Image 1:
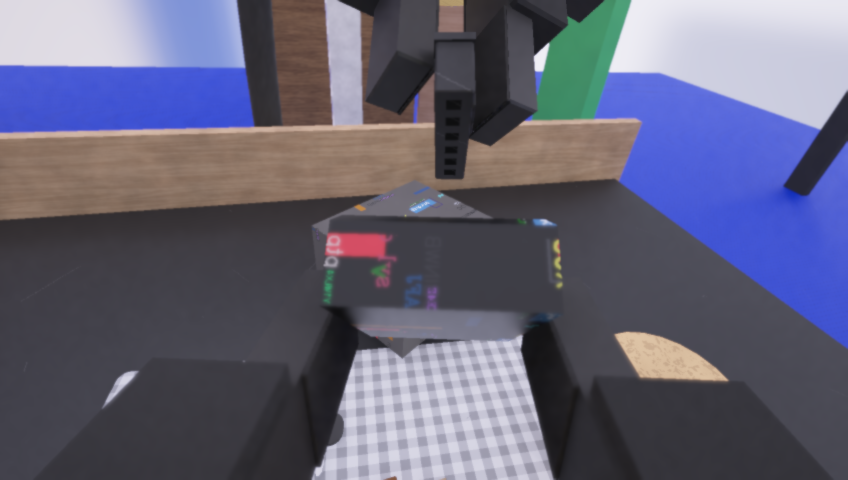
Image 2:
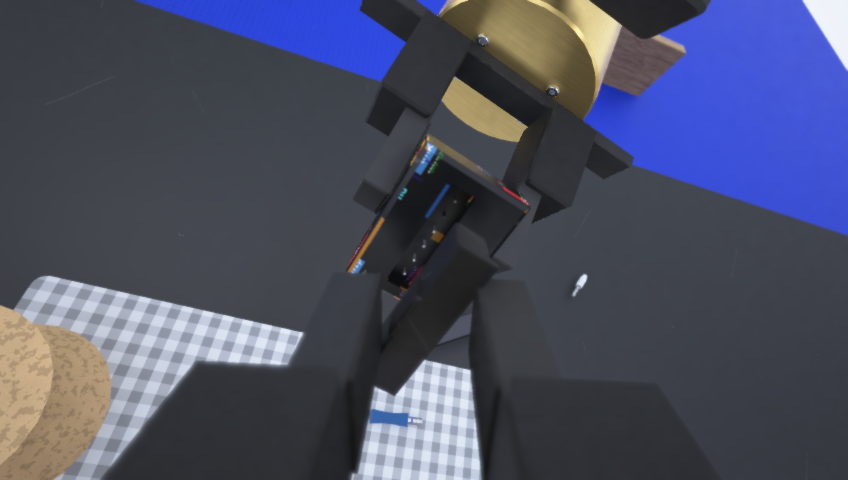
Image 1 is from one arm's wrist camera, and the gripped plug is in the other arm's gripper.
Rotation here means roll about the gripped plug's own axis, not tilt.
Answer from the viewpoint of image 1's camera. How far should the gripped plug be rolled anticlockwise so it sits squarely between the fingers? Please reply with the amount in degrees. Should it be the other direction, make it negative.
-30
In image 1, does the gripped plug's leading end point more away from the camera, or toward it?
Toward
